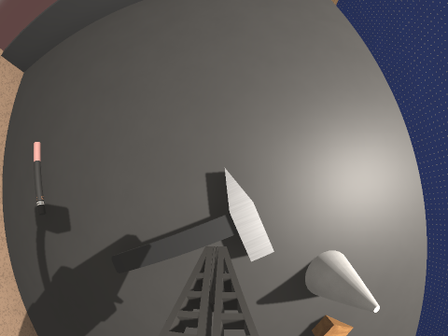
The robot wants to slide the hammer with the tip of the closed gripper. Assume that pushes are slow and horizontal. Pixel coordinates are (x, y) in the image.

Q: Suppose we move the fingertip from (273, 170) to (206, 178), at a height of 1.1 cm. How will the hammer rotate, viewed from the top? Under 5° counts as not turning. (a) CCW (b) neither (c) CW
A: a
